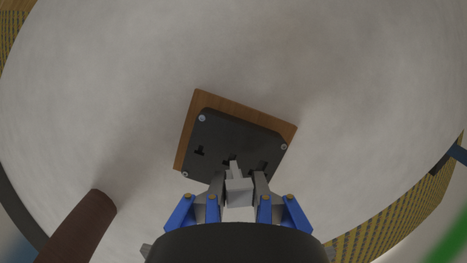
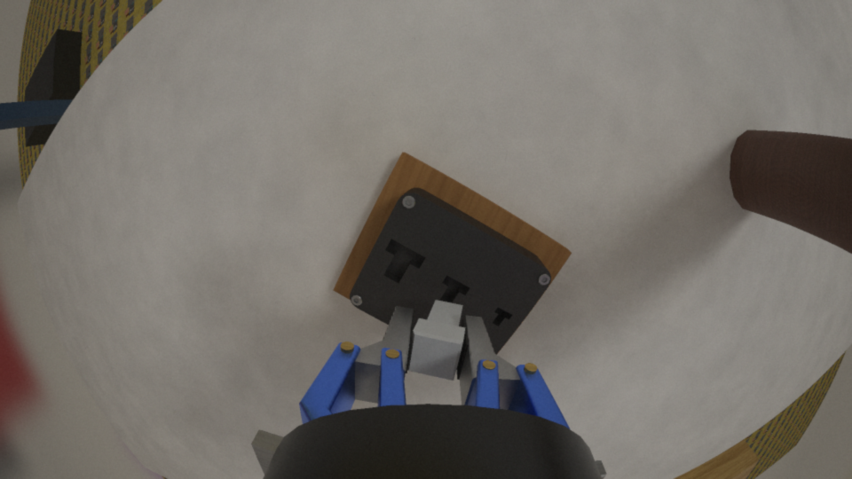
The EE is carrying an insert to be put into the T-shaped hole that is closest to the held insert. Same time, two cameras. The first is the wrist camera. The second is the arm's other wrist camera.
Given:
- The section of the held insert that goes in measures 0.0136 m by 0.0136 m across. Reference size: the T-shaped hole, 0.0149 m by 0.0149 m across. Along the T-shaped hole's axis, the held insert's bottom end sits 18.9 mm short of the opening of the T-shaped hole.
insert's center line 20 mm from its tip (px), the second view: (441, 333)
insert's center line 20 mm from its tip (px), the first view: (236, 180)
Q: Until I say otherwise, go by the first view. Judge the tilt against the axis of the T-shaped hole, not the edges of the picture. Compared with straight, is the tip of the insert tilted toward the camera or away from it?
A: The tip is tilted 3.8° toward the camera.
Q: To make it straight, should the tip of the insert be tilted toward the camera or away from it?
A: The tip should be tilted 3.8° away from the camera.
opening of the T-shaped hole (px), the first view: (231, 160)
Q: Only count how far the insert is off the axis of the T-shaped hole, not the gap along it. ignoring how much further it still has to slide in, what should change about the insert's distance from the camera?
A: make it farther
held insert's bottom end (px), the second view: (446, 314)
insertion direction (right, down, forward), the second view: [0.08, -0.27, 0.96]
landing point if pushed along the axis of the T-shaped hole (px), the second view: (447, 298)
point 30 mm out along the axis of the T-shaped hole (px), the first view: (231, 177)
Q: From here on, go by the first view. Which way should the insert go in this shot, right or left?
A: It should go left.
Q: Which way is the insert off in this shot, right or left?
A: It's off to the right.
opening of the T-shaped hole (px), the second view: (451, 292)
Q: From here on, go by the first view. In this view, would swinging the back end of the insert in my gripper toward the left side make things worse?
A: No
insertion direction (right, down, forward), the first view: [-0.02, -0.34, 0.94]
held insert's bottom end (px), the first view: (232, 166)
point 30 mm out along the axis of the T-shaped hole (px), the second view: (451, 319)
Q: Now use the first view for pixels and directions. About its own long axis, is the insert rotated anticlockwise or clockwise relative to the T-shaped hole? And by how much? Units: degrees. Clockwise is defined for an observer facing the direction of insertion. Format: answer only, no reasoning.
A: anticlockwise, 20.9°
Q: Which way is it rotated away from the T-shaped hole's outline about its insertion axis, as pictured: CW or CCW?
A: CCW
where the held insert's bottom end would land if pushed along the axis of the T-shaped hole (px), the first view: (232, 156)
